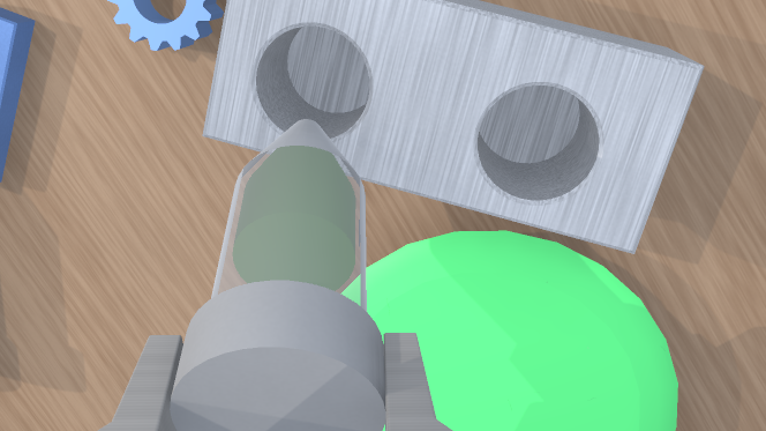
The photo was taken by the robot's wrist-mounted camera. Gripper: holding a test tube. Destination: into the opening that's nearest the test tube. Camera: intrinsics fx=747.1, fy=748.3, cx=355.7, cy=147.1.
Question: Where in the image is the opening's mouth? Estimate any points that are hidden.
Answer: (311,85)
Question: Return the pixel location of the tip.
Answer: (306,131)
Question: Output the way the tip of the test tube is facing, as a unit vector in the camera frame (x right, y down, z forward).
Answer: [0.00, -0.59, 0.81]
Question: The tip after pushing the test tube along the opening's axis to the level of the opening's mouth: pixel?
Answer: (313,123)
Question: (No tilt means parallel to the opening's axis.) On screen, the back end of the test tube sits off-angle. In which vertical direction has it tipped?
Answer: Down
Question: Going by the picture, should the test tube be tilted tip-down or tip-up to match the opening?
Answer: tip-down
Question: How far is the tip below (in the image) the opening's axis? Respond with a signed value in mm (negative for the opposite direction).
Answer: 9.8
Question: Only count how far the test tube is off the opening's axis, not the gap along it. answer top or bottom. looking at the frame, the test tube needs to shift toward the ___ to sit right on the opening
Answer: top
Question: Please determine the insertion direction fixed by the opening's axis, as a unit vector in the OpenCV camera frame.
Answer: [0.15, -0.25, 0.96]
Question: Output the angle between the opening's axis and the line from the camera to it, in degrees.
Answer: 16°
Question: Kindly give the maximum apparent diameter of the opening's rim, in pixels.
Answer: 117 px
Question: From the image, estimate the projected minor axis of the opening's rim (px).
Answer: 111 px
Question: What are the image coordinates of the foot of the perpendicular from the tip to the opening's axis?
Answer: (304,91)
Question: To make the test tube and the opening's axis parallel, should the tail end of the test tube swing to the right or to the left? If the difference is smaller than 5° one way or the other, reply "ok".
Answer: left
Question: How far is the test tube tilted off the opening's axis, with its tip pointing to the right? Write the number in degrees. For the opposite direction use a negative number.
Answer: -8
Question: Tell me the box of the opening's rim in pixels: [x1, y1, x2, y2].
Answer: [255, 26, 368, 141]
